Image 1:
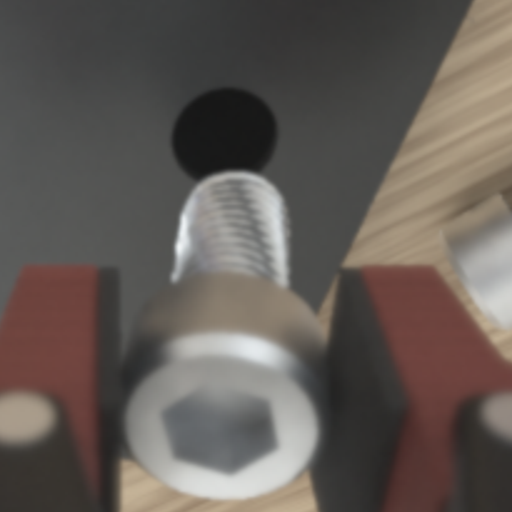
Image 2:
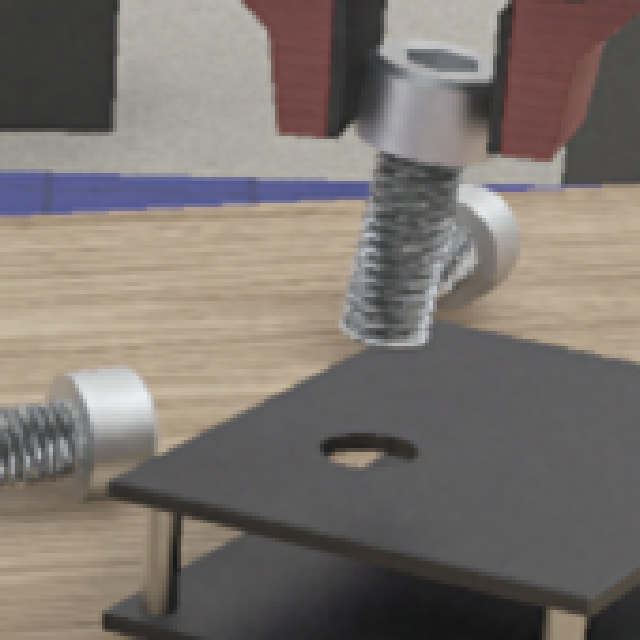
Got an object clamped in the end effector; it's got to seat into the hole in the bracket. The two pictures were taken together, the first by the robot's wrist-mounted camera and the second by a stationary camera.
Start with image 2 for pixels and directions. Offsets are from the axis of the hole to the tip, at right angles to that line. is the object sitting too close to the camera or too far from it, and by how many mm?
too far from the camera, 2 mm
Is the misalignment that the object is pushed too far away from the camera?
Yes
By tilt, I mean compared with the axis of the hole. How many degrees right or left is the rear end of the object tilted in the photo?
8° right.
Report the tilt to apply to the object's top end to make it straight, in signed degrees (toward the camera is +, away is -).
-2°
